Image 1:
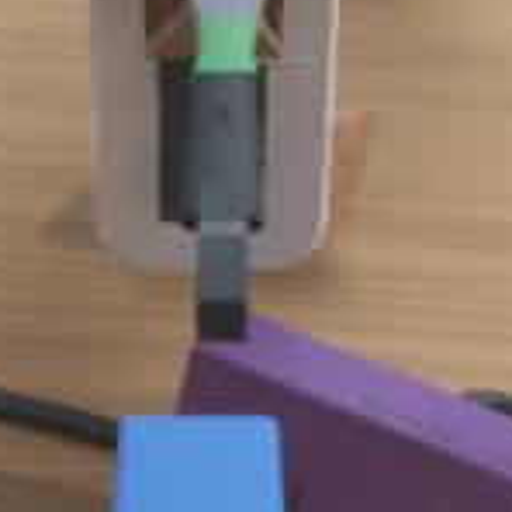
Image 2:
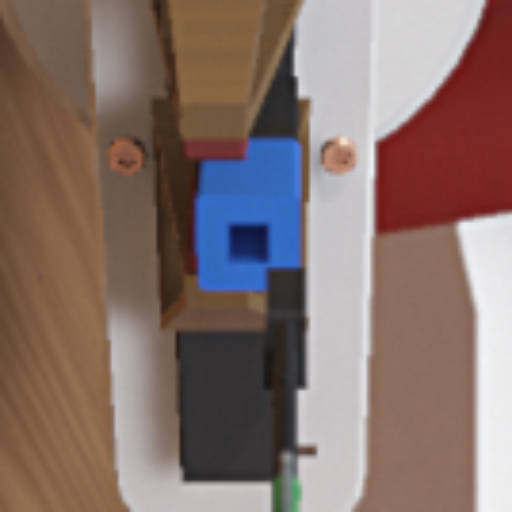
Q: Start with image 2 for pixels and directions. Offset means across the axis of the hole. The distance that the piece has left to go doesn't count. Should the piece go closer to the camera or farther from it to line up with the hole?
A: Farther
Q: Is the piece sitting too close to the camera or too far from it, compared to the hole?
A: Too close
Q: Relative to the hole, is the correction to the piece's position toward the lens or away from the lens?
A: Away from the lens
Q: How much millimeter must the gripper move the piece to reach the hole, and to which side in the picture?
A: 3.6 mm to the left
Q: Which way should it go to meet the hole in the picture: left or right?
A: Left
